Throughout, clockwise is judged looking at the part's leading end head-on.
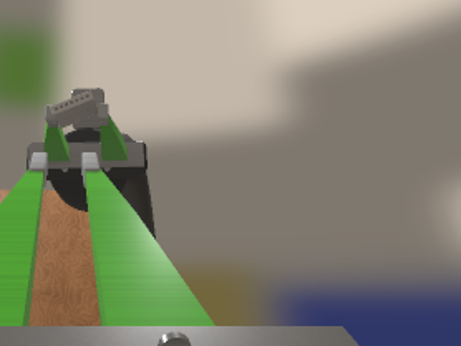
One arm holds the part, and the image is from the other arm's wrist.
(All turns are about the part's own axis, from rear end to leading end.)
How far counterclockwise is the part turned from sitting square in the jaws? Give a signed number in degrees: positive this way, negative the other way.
19.6
